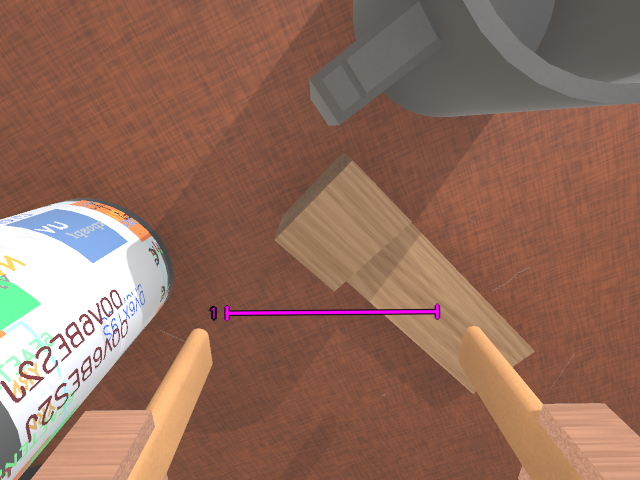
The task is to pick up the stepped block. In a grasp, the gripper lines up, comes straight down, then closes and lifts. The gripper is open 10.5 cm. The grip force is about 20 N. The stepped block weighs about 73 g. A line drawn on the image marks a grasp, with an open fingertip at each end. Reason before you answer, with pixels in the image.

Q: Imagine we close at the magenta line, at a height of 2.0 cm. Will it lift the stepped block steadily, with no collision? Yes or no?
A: Open fingertips: [227, 313] and [437, 311]
Way in: clear.
Between the pads: nothing. They close 0.7 cm short of it.
Answer: No
